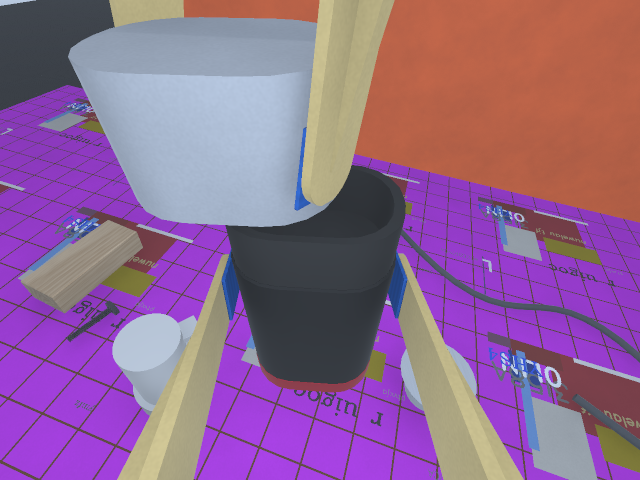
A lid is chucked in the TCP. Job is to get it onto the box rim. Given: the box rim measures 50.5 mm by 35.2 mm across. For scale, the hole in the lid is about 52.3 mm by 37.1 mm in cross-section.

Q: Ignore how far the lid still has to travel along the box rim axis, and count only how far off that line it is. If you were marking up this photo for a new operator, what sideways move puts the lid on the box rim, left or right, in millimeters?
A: Right, 19.7 mm
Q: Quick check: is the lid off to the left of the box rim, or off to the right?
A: It's off to the left.
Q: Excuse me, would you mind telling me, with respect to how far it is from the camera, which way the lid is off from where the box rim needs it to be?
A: Too far from the camera
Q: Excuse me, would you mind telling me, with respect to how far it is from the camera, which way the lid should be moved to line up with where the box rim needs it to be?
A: Nearer the camera
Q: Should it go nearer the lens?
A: Yes
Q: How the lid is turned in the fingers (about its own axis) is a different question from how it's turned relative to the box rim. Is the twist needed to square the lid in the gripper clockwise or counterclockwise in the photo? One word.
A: clockwise
